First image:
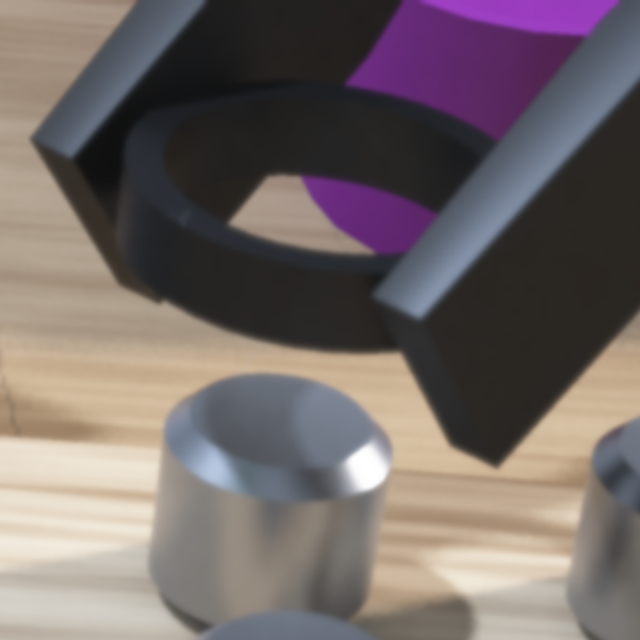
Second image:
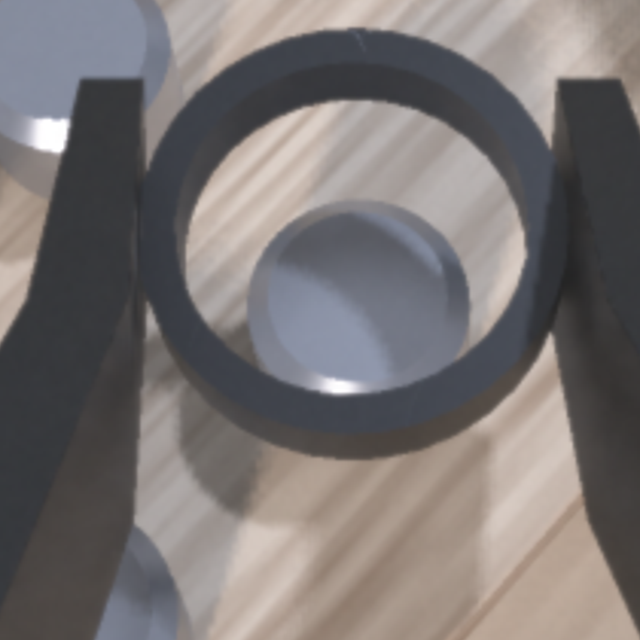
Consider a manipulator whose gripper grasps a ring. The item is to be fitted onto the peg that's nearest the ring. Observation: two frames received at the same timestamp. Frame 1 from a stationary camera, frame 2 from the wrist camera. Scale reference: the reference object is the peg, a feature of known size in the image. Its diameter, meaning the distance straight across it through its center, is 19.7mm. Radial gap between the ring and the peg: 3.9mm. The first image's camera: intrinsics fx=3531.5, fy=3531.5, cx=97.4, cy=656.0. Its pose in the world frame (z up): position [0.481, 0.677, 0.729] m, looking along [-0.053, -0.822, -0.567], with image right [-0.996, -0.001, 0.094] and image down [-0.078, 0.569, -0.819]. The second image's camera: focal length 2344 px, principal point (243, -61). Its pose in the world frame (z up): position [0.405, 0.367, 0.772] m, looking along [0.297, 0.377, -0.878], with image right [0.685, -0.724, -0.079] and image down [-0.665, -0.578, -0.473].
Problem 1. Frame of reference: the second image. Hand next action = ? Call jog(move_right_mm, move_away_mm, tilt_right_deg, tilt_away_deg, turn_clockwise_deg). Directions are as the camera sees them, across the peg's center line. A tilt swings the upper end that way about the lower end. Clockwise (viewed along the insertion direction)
jog(-0.1, 2.1, 0, 0, 0)
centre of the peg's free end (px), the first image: (281, 419)
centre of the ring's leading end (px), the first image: (318, 253)
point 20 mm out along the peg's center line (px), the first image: (311, 210)
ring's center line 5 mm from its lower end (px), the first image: (326, 199)
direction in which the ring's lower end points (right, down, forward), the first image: [-0.10, 0.82, 0.57]
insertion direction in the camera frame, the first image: [-0.09, 0.82, 0.57]
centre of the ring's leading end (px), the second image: (354, 255)
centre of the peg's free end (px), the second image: (357, 295)
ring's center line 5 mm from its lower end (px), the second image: (352, 233)
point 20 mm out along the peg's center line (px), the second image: (348, 210)
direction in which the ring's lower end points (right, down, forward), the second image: [0.08, 0.47, 0.88]
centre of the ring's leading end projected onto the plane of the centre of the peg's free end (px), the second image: (361, 318)
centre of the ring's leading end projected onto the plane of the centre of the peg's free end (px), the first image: (295, 411)

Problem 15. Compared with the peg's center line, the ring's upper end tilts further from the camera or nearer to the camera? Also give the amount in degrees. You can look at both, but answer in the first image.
0°
